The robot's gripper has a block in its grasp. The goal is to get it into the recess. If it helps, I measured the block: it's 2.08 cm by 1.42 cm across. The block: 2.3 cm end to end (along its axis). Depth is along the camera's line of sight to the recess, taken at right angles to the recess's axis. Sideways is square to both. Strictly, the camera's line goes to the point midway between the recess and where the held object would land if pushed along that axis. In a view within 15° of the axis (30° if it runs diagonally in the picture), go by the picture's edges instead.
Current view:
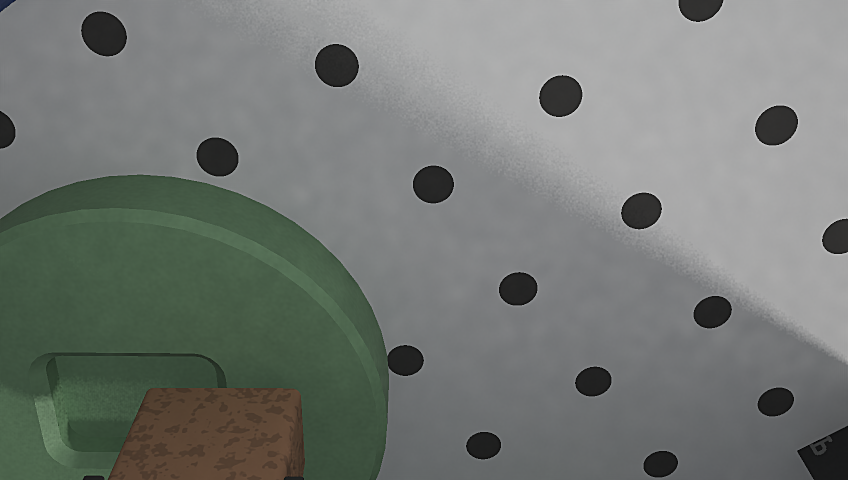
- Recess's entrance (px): (133, 413)
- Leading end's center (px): (227, 428)
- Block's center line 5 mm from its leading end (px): (220, 452)
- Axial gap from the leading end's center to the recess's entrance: 3.3 mm
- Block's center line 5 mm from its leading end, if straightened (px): (220, 452)
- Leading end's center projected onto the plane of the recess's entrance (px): (232, 413)

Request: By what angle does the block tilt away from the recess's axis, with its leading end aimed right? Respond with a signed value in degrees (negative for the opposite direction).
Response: 0

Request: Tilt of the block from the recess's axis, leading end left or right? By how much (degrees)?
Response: 0 degrees

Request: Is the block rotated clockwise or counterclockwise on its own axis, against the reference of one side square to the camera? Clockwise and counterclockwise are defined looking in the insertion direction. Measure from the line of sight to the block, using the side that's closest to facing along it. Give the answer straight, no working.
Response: Counterclockwise

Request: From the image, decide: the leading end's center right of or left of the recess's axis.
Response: Right

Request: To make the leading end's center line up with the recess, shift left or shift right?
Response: Left

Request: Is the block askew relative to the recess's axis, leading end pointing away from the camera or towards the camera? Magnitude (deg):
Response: 0 degrees
